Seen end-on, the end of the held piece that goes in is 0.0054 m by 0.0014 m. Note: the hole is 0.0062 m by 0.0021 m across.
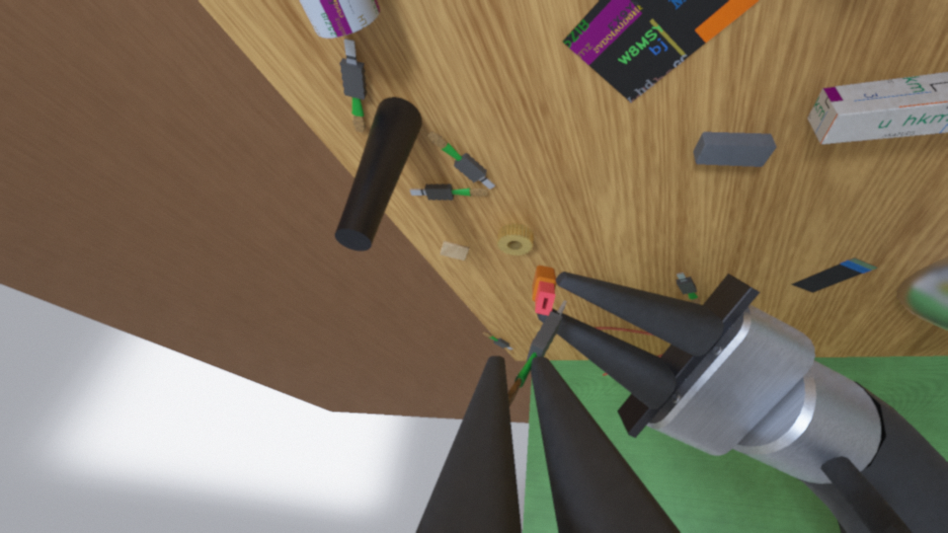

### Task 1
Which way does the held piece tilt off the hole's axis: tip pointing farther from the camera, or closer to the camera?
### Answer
closer
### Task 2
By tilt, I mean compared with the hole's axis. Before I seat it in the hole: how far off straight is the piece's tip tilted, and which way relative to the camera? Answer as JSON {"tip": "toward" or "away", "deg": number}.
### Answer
{"tip": "toward", "deg": 15}
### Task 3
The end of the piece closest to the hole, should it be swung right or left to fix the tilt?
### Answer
It should be swung left.
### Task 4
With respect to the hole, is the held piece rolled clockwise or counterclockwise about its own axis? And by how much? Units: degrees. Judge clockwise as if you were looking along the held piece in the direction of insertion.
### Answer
clockwise, 3°
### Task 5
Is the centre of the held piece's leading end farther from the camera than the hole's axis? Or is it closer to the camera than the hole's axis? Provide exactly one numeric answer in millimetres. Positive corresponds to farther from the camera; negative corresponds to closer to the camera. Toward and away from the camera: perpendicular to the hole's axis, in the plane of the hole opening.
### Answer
-3
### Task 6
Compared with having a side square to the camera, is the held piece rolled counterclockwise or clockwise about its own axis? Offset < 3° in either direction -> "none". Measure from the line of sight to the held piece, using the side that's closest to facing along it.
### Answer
counterclockwise
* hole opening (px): [545, 303]
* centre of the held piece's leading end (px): [564, 304]
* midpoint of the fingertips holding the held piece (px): [517, 366]
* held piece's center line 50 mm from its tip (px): [516, 386]
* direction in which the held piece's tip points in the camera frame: [0.51, -0.55, 0.66]
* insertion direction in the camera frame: [0.14, -0.33, 0.93]
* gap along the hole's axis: 11 mm
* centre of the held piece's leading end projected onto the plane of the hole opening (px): [562, 295]
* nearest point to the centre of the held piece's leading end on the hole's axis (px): [545, 313]
